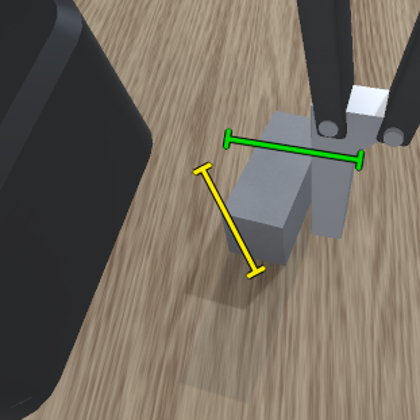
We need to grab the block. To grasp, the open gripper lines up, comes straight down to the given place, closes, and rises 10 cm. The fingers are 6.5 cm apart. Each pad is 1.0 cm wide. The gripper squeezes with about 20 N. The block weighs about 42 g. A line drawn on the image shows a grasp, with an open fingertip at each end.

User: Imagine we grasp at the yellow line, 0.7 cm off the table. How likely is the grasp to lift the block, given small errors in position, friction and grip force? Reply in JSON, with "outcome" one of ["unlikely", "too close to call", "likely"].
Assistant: {"outcome": "unlikely"}
